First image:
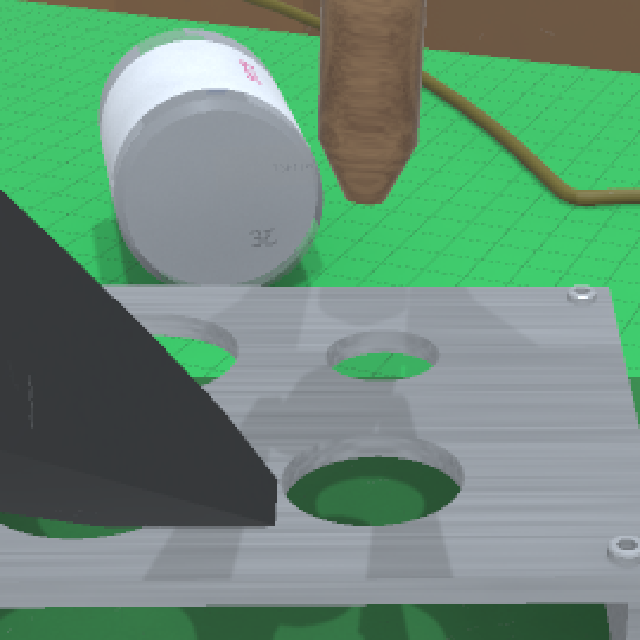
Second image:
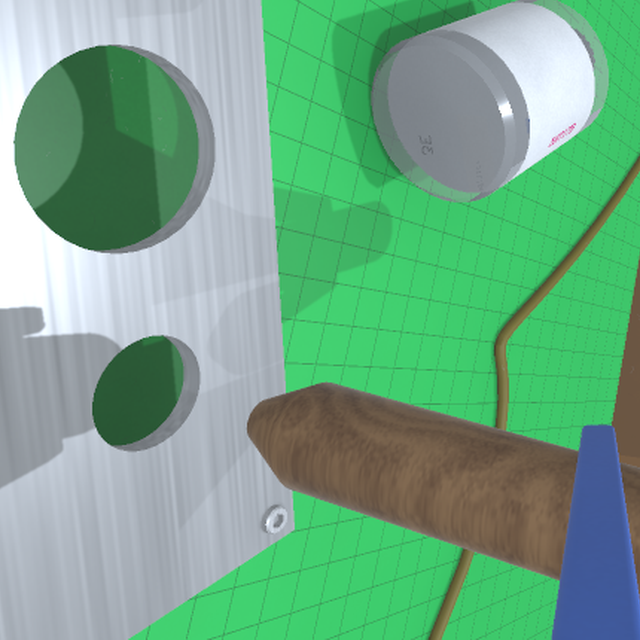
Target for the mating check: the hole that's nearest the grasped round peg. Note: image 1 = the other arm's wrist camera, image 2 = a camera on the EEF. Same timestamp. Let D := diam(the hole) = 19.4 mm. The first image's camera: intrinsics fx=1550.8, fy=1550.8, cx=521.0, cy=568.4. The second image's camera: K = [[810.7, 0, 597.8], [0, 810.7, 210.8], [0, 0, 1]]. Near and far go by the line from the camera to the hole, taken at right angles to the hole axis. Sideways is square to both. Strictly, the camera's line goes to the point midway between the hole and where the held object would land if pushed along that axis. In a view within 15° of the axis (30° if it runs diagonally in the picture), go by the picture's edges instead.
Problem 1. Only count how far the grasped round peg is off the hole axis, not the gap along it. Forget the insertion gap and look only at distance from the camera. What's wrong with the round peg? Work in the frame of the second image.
Too close to the camera.
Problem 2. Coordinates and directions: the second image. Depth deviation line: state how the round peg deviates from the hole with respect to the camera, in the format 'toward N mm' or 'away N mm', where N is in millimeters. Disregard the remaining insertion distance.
toward 2.2 mm
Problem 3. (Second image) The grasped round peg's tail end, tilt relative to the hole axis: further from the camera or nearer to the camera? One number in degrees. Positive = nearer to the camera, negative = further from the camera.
-6.3
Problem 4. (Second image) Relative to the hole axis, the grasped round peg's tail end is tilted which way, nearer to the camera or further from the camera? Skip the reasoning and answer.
Further
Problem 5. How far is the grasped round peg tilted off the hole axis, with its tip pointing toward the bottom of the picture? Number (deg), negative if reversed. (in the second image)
-0.9
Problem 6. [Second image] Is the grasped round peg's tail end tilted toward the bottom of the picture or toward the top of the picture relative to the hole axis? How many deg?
Down, 0.9 deg
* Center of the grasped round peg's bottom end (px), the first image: (365, 198)
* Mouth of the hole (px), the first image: (382, 354)
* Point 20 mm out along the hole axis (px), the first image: (378, 244)
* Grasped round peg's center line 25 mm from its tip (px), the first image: (372, 36)
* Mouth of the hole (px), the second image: (149, 392)
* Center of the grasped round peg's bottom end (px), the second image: (262, 419)
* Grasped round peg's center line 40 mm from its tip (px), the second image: (496, 491)
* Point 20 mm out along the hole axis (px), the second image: (233, 416)
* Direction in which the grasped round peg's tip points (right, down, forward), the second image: [-0.93, -0.15, 0.34]
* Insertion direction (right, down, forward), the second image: [-0.90, -0.09, 0.43]
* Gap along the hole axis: 28.2 mm
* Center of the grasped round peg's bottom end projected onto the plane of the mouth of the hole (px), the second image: (140, 385)
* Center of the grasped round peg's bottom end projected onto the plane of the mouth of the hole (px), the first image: (371, 358)
